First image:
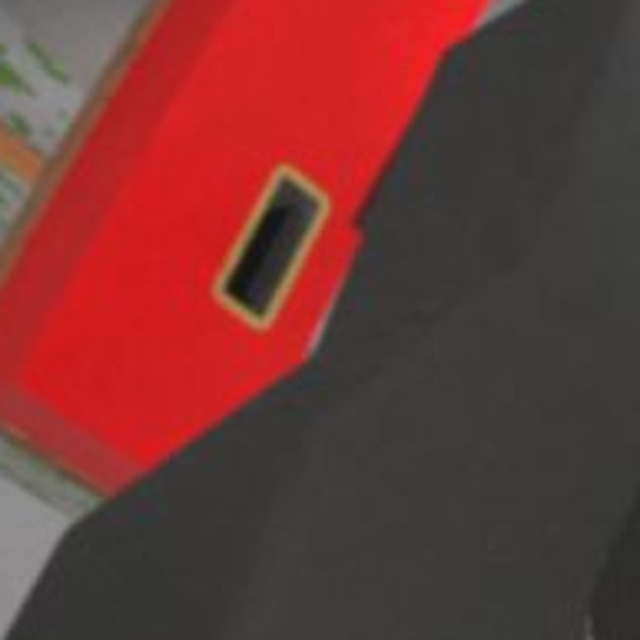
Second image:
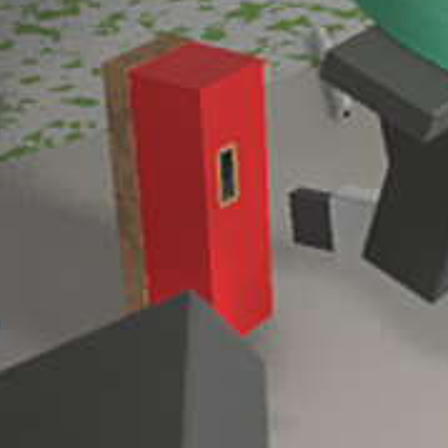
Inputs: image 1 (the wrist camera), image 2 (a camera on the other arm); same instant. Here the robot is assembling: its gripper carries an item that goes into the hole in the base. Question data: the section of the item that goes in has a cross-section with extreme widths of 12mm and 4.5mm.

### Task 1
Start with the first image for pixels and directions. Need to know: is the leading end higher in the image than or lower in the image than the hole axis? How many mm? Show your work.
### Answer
Leading end at [403, 176], hole at [272, 246]
Gap along the axis ≈ 18.8 mm
Pushed straight in, it lands at [293, 200]
Its miss has a component of 41.9 px up in the image
Scale that way ≈ 11.47 px/mm
Offset = 41.9 / 11.47 = 3.7 mm
Answer: higher, 3.7 mm

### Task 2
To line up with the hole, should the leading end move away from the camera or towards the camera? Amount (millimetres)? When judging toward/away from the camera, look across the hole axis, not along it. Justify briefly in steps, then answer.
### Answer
The first image: leading end at [403, 176], hole at [272, 246]
The second image: leading end at [296, 215], hole at [227, 175]
Let g be the gap along the axis, d the offset away from the first image's camera, and s the offset downward in the first image
s ≈ -3.7 mm
In the first image it looks 11.4 mm out along the axis: 0.47 g + 0.88 d + 0.02 s = 11.4
In the second image it looks 16.9 mm out along the axis: 0.82 g - 0.15 d - 0.56 s = 16.9
Solving: g = 18.6 mm, d = 3.1 mm
Answer: towards, 3.1 mm
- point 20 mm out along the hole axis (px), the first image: [389, 227]
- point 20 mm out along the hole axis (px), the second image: [299, 197]
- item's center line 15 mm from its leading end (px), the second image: [352, 226]
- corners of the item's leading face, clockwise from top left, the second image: [287, 193], [299, 185], [305, 235], [293, 244]
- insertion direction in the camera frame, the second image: [-0.81, -0.28, 0.52]
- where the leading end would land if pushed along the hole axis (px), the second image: [229, 193]
